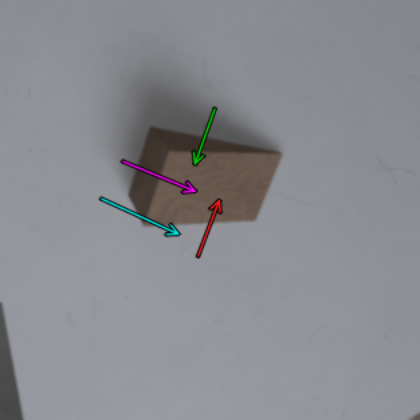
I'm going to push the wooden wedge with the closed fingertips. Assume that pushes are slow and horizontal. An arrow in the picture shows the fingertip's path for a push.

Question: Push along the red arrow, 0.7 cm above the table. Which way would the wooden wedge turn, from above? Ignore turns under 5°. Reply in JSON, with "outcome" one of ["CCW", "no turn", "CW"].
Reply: {"outcome": "CCW"}

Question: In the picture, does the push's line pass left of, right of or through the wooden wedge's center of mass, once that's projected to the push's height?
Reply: Right of it

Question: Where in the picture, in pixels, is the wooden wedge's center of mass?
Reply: [192, 179]

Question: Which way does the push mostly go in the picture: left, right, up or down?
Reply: up

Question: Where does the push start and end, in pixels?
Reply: From [198, 256] to [219, 200]
